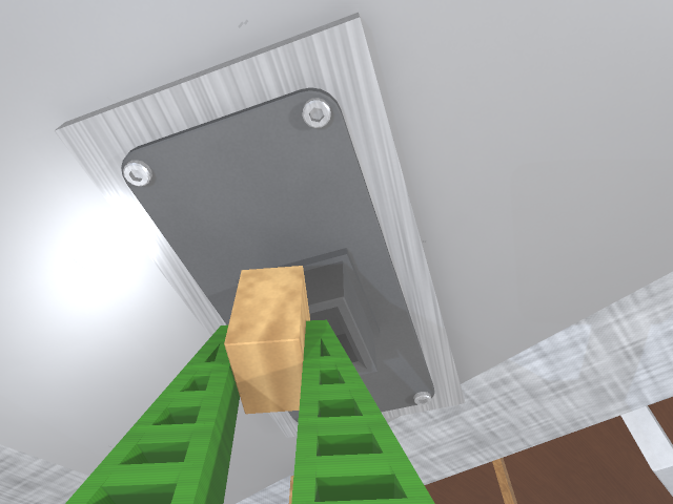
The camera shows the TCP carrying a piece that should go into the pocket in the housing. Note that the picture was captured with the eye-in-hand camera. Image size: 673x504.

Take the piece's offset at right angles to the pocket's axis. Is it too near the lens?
Yes
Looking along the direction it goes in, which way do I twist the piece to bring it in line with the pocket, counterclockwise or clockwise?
Twist it 15° counterclockwise.
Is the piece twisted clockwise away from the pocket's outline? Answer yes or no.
Yes
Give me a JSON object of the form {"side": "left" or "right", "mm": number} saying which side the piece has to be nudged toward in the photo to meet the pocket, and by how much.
{"side": "right", "mm": 11.9}
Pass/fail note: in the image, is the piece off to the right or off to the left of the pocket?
Off to the left
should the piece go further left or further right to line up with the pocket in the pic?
further right
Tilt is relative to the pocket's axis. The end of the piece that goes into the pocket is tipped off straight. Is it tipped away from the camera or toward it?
away
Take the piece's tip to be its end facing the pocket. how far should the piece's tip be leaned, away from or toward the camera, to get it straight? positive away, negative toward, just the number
-3°
